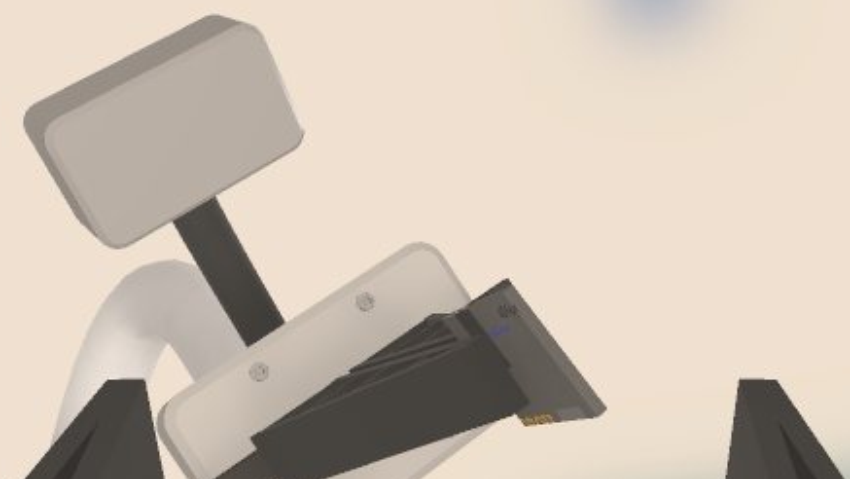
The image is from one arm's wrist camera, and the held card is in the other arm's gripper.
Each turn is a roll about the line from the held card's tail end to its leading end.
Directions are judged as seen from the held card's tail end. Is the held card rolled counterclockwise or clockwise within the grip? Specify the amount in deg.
clockwise, 4°
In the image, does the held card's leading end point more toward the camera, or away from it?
toward
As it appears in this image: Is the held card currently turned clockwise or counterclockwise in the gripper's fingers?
counterclockwise
